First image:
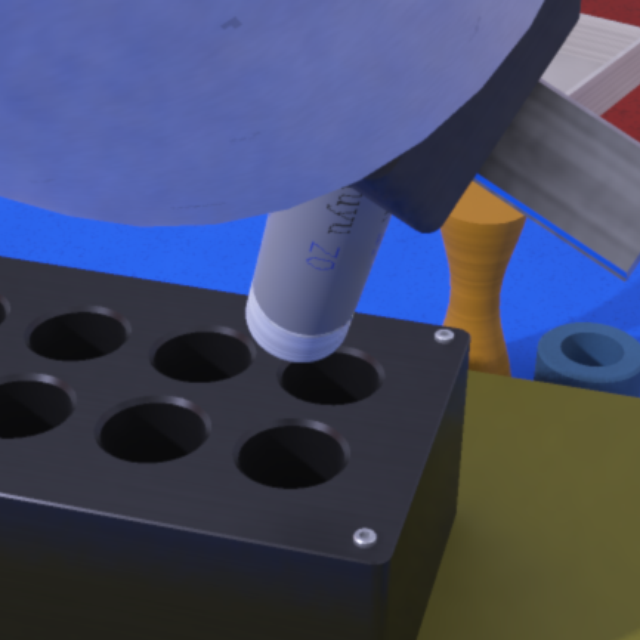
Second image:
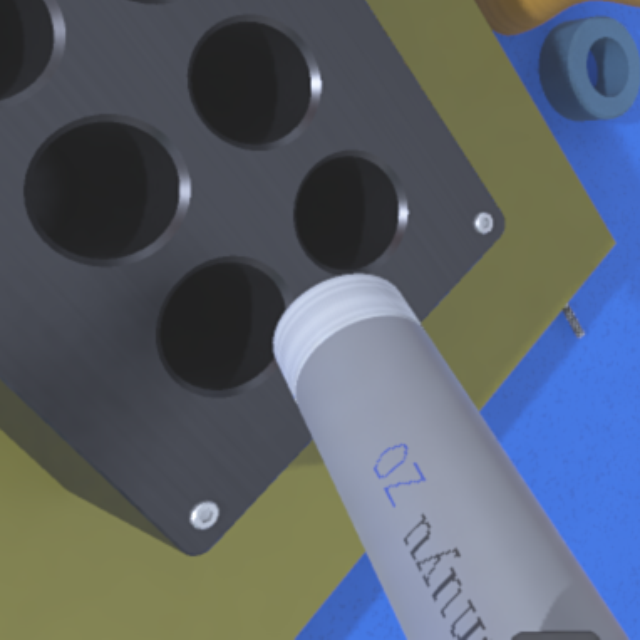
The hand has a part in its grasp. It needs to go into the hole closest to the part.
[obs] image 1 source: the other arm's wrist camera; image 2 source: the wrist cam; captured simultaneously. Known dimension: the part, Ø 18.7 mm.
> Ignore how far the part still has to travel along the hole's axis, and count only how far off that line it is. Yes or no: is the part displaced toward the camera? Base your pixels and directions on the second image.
No

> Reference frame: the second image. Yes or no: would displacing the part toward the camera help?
Yes

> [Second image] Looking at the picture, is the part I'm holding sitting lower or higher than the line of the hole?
higher

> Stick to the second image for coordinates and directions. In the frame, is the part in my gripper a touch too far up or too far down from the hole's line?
up

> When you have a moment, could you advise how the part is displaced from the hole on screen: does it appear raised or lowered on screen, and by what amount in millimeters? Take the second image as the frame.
Raised, 2.8 mm

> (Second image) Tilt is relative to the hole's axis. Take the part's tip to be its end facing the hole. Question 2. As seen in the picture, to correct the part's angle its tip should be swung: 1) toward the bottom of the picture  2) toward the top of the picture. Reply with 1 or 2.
1

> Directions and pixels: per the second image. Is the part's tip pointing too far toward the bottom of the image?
No
